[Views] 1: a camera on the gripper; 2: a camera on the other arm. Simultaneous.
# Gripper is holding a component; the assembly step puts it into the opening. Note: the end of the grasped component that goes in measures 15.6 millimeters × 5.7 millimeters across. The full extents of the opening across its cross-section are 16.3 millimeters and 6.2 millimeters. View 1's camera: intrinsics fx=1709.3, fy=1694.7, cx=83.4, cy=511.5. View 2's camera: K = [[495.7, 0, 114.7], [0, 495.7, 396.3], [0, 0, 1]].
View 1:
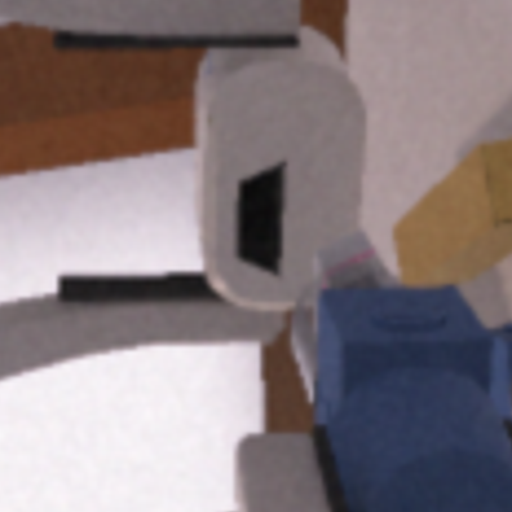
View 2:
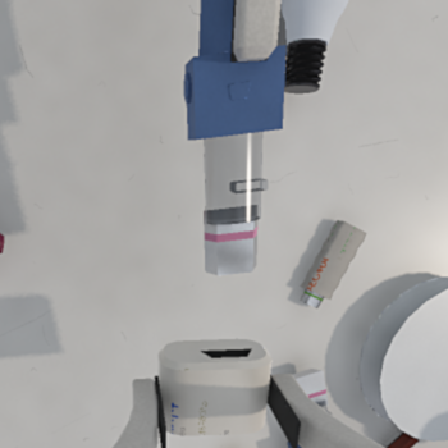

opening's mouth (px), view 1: (259, 220)
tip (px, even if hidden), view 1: (336, 290)
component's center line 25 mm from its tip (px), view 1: (367, 355)
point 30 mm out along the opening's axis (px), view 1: (279, 298)
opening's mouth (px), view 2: (227, 353)
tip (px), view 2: (233, 271)
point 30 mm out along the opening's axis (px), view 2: (234, 253)
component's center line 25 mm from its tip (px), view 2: (232, 180)
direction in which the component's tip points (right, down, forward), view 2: [0.11, 0.88, 0.46]
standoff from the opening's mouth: 23 mm
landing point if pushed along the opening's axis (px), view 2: (228, 344)
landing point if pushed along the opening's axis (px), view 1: (316, 230)

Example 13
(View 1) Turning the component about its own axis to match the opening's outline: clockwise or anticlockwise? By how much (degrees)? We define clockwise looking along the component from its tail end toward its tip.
2° clockwise

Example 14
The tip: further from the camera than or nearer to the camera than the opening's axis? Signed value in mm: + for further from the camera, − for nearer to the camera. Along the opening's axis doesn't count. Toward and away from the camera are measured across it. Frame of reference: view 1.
4

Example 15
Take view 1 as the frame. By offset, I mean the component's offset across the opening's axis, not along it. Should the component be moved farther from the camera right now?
No

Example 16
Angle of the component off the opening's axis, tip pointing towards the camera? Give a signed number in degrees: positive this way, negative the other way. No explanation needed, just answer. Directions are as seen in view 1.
-3
